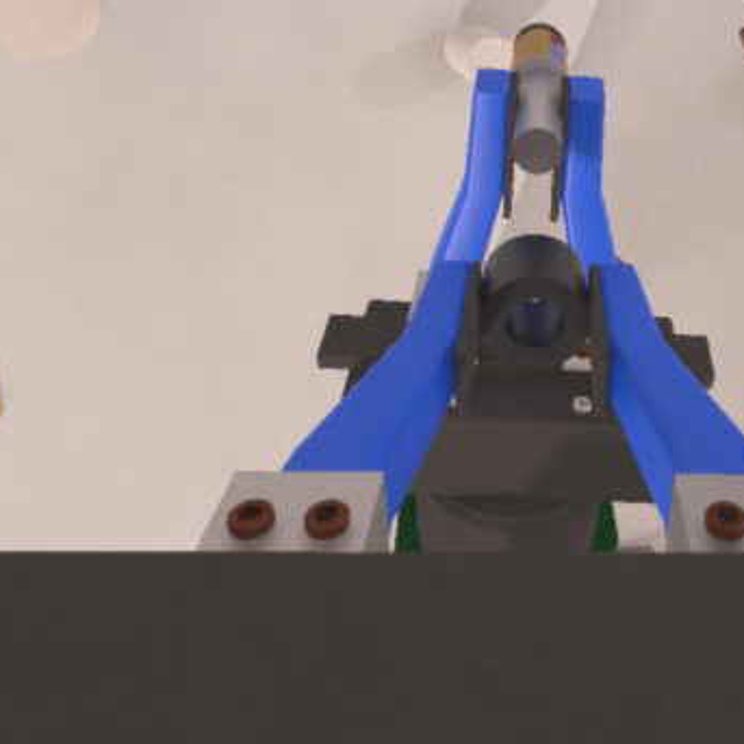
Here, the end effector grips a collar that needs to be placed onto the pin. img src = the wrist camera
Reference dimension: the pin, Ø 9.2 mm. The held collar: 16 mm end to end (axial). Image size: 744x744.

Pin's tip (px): (537, 151)
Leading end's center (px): (533, 278)
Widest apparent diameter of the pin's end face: 49 px
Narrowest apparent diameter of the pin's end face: 46 px
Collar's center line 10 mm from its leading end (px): (534, 306)
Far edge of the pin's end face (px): (536, 174)
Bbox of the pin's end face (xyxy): [512, 128, 561, 174]
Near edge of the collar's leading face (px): (535, 233)
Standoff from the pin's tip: 3.1 mm
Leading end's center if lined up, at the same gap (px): (537, 157)
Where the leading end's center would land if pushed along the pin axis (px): (534, 270)
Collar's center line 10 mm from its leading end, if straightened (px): (533, 304)

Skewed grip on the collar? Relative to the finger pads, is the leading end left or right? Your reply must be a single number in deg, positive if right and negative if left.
-2

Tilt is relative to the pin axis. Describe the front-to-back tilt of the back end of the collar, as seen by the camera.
Leaning away from the camera

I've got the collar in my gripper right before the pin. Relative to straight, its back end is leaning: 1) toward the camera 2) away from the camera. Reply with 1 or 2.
2

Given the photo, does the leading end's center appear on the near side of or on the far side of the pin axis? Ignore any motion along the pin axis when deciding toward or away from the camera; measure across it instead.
Far side

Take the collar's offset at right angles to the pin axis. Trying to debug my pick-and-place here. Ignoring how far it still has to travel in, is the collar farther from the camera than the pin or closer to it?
Farther

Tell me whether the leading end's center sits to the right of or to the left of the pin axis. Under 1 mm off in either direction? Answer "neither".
neither
